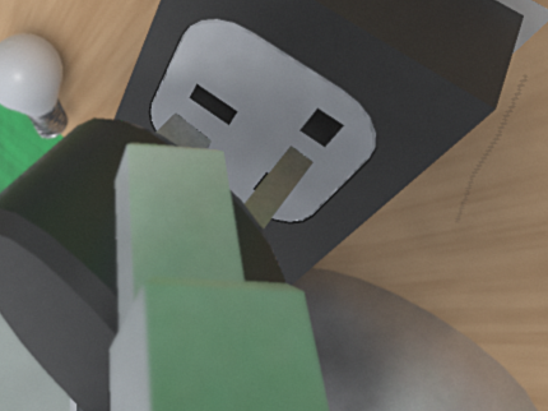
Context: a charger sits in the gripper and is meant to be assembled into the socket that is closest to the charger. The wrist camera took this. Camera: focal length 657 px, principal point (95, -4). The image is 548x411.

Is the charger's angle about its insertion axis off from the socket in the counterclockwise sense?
Yes.
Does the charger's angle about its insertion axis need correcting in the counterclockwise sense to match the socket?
No.
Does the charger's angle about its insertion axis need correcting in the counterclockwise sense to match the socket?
No.
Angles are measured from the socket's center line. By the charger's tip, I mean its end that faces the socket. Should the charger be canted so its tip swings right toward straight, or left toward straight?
Left
